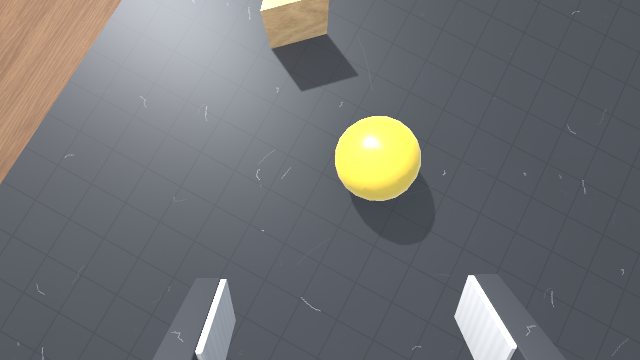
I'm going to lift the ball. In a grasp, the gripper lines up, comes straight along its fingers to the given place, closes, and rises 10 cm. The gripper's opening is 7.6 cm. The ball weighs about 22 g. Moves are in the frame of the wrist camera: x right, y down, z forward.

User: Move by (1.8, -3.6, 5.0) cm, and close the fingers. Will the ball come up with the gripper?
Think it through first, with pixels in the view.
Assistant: Open fingertips: (297, 188) and (448, 186)
Their height above the table: 1.8 cm
Way in: clear.
The fingers overlap it by 1.5 cm from their tips.
Width at the pads: 3.8 cm
Once gripped, the pads press on it about 20° from head-on.
Weight: about 22 g
Center of mass: (376, 159)
The pads can hold that.
Answer: Yes.

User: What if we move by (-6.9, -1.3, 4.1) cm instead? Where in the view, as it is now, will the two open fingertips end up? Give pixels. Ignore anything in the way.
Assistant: (112, 236) and (274, 235)

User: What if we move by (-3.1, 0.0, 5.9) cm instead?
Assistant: (205, 254) and (349, 252)

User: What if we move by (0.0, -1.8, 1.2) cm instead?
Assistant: (241, 238) and (445, 235)
